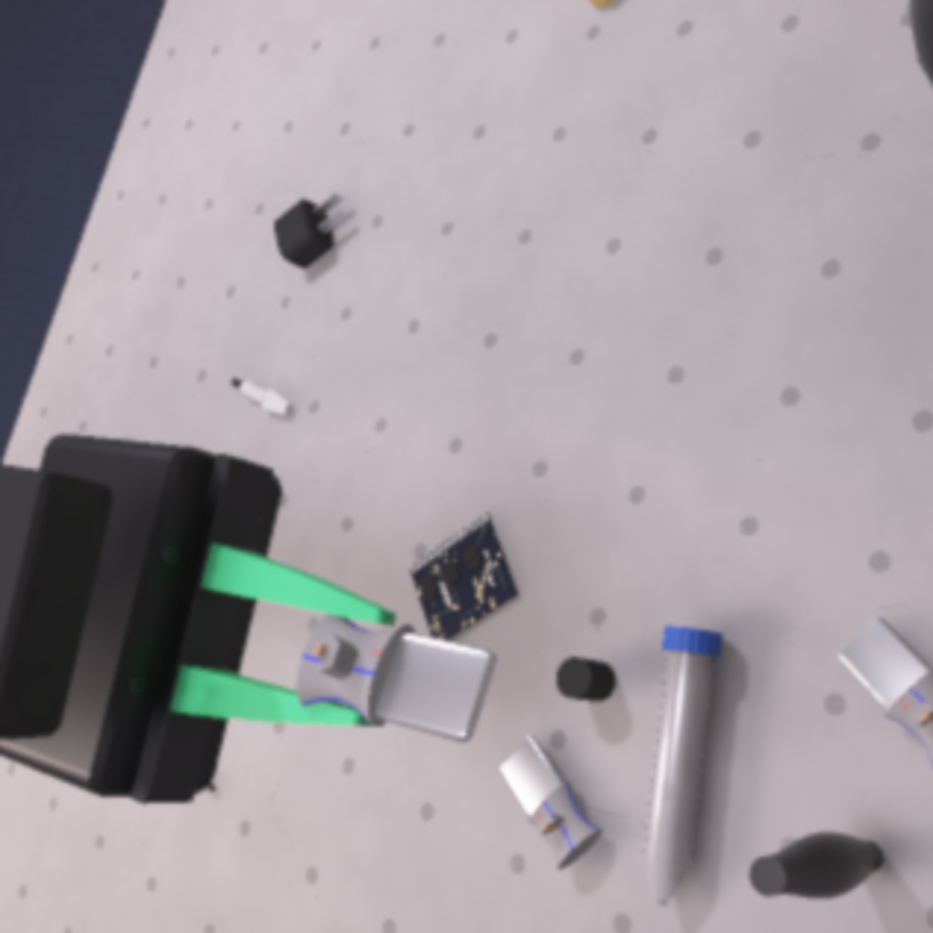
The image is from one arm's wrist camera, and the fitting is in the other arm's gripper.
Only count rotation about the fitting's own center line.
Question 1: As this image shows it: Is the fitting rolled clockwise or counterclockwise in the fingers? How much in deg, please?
11° clockwise

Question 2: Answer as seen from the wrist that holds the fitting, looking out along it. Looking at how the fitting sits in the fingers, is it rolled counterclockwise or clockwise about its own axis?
counterclockwise
